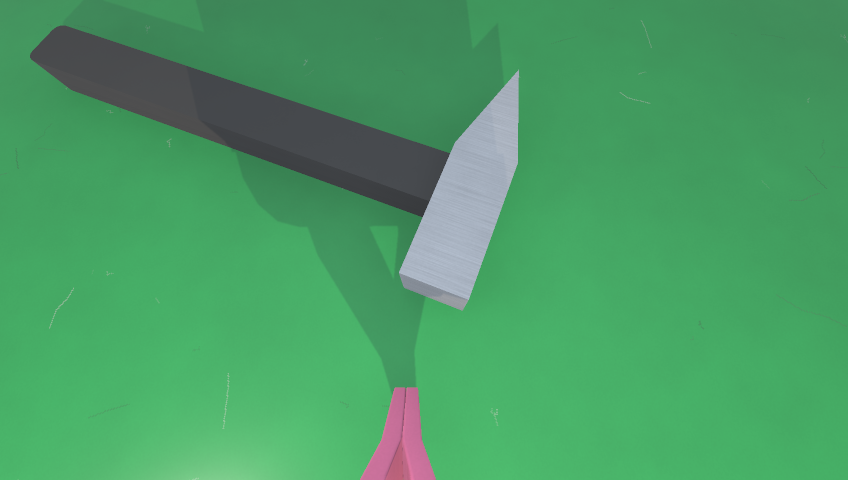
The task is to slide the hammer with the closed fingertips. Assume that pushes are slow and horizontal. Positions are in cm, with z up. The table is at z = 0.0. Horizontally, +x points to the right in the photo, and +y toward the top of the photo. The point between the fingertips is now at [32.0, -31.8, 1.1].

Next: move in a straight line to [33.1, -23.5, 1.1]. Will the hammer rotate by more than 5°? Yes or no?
No

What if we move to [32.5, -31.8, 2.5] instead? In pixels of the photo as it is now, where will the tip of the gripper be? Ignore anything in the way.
[418, 412]

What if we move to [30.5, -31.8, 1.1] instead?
[370, 408]

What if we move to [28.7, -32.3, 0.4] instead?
[329, 420]
